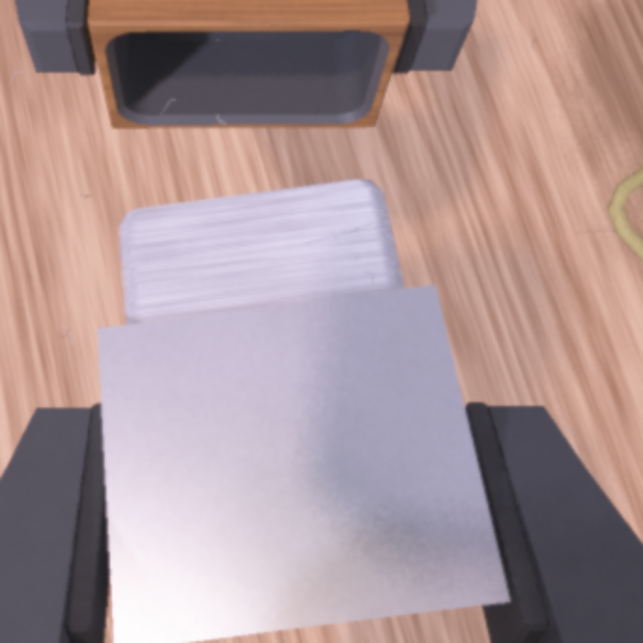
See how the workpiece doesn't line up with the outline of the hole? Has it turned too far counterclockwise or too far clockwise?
counterclockwise
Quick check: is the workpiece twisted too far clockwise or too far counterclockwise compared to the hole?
counterclockwise
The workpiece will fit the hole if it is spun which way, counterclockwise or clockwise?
clockwise
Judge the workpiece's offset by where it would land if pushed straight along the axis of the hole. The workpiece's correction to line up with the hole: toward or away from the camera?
Toward
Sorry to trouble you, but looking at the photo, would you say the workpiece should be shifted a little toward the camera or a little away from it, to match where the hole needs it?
toward
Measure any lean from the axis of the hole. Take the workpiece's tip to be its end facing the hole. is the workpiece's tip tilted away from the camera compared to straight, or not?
no
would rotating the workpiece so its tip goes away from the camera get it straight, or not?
yes
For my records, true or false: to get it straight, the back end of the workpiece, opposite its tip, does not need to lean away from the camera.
True
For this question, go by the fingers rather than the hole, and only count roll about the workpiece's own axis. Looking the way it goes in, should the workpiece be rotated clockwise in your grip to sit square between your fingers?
Yes
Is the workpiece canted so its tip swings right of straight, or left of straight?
Left
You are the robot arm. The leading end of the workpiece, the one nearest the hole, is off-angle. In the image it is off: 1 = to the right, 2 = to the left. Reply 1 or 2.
2
